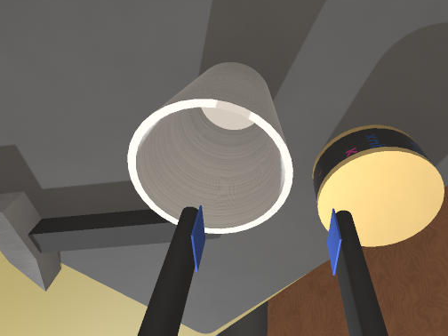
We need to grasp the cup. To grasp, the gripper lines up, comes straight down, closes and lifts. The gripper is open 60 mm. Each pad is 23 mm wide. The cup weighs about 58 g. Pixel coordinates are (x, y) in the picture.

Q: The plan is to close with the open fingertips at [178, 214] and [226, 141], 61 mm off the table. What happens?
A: It's held firmly, and lifts cleanly.
